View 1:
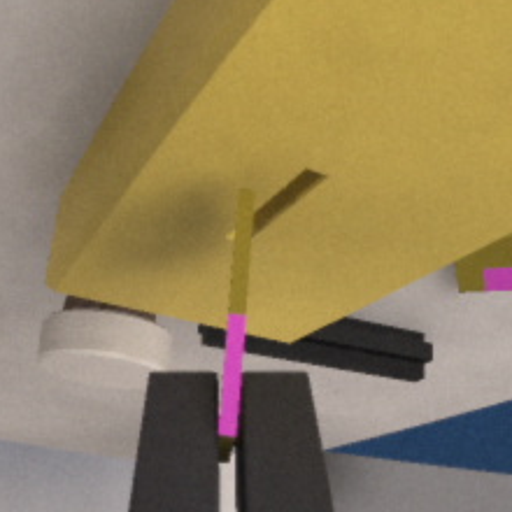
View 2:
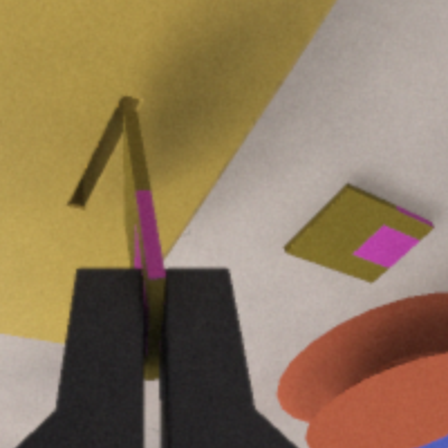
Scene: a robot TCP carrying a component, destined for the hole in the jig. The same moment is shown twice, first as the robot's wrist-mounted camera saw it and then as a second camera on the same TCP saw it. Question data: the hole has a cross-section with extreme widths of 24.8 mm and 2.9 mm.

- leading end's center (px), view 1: (242, 228)
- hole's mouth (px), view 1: (272, 209)
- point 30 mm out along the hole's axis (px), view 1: (259, 412)
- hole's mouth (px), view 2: (102, 155)
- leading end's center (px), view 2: (130, 169)
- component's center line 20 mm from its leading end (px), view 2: (144, 264)
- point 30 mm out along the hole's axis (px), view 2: (118, 304)
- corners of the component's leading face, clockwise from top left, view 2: (122, 110), (136, 109), (136, 219), (124, 220)
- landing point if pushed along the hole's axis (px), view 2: (128, 154)
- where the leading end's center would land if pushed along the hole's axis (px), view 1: (244, 206)
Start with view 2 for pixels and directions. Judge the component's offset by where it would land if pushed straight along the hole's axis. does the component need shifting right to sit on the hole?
no
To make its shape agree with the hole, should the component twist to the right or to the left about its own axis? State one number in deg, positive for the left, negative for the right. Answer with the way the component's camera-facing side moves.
-23
